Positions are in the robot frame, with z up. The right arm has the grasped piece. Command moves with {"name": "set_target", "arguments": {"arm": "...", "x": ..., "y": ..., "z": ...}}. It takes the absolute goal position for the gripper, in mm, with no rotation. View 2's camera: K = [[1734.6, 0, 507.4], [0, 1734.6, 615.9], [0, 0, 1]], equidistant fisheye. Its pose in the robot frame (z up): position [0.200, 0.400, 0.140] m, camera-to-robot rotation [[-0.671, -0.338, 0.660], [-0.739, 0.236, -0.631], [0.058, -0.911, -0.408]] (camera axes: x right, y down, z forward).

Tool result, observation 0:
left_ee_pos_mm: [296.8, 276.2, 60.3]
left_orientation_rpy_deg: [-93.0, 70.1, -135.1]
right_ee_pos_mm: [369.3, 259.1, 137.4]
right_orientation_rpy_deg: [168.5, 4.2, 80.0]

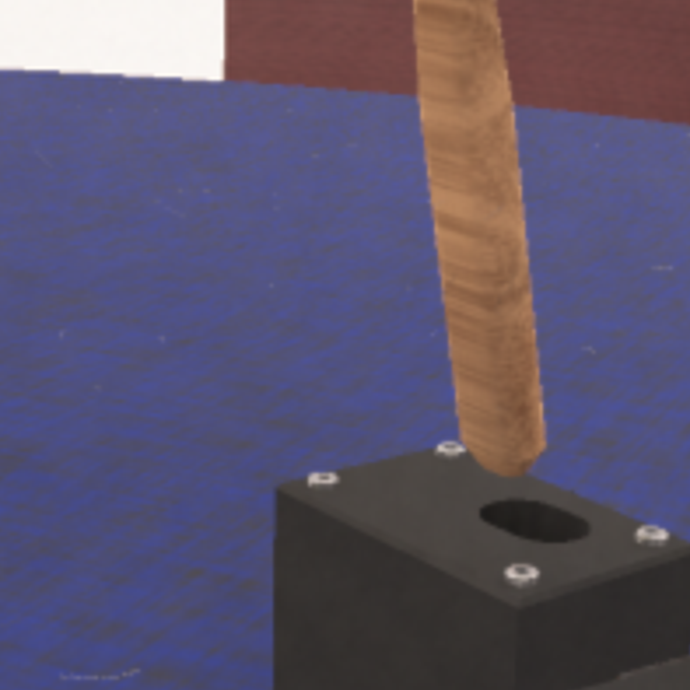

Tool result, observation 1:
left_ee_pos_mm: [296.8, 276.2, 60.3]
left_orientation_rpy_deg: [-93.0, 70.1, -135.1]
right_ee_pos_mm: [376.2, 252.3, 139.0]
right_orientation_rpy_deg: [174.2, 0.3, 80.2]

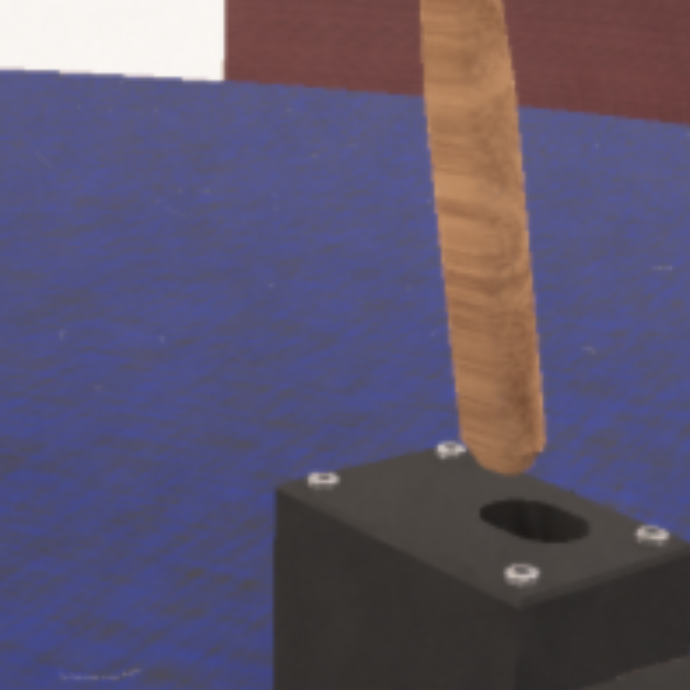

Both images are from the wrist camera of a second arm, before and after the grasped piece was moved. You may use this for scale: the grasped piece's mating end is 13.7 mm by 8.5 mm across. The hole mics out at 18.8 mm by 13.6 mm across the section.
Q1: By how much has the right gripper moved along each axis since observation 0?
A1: [6.9, -6.8, 1.6]
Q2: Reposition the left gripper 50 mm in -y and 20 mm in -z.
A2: {"name": "set_target", "arguments": {"arm": "left", "x": 296.8, "y": 226.2, "z": 40.3}}
